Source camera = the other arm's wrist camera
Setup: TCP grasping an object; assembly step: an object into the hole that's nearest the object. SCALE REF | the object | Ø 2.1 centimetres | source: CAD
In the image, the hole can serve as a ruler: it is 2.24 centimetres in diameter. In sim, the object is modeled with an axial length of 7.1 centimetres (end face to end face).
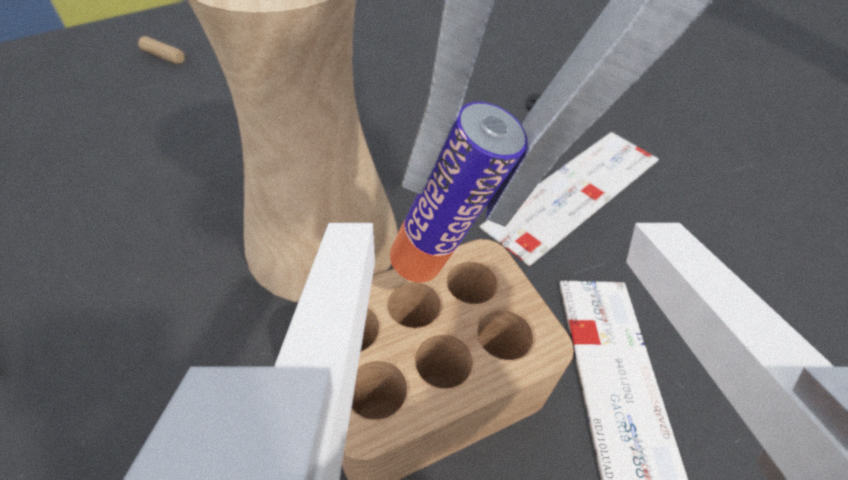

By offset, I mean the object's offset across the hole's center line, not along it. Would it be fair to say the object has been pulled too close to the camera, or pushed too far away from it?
pushed
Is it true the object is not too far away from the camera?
No
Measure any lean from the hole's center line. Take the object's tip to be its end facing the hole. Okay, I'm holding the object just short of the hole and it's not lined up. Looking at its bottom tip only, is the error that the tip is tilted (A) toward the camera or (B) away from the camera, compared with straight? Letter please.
B
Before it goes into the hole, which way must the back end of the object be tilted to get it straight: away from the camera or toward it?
The back end must be tilted 5° away from the camera.
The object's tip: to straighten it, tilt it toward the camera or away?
Toward, by 5°.
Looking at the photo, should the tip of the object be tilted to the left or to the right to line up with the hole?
To the right.
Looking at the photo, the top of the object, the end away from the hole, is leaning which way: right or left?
right
